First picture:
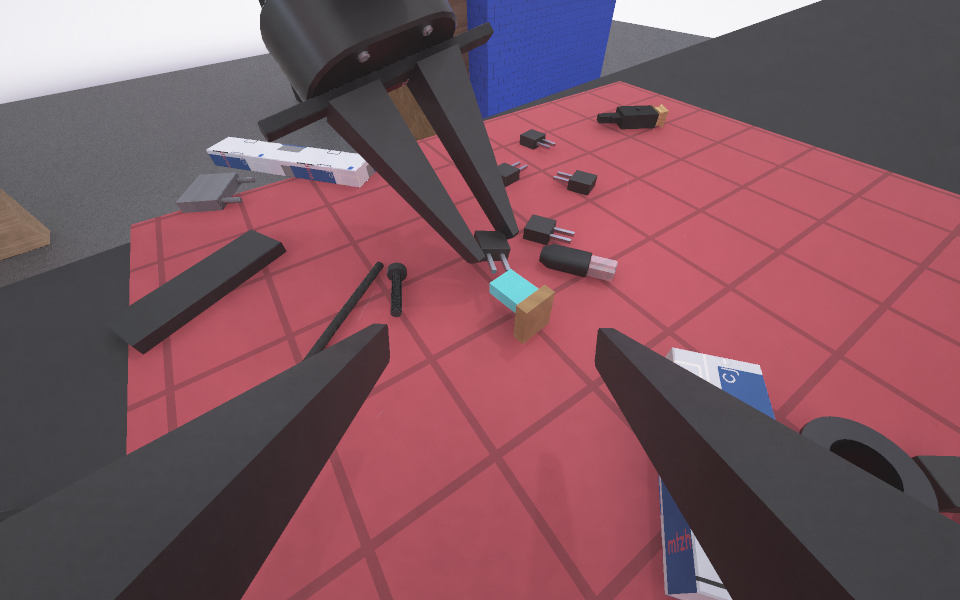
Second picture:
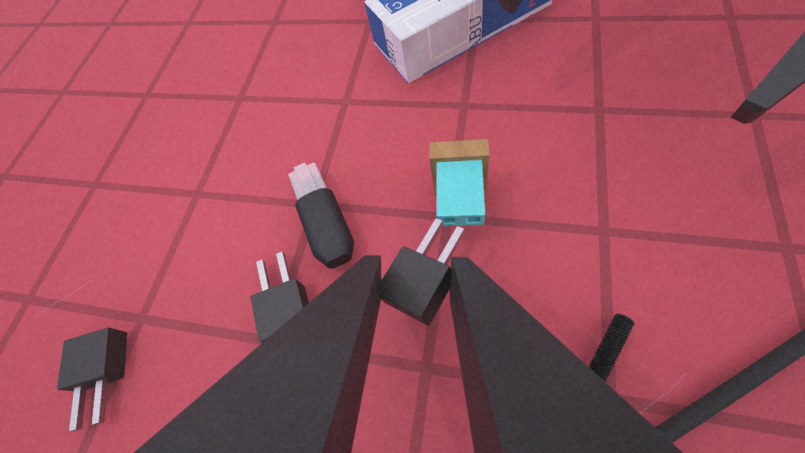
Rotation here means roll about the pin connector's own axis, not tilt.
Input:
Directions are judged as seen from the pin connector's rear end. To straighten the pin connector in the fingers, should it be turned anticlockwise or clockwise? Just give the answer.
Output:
Clockwise

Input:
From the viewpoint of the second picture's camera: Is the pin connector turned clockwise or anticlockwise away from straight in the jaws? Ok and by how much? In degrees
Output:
Anticlockwise, 20°
